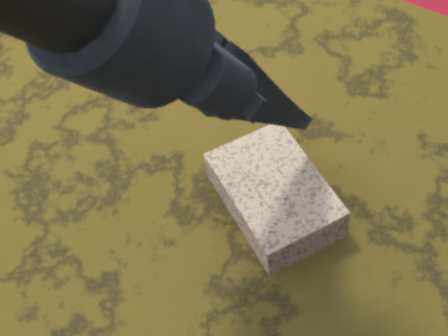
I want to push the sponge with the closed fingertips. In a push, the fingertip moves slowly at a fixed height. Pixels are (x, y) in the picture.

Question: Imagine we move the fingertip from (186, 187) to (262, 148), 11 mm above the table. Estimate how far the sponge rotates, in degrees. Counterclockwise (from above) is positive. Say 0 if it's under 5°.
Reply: -35
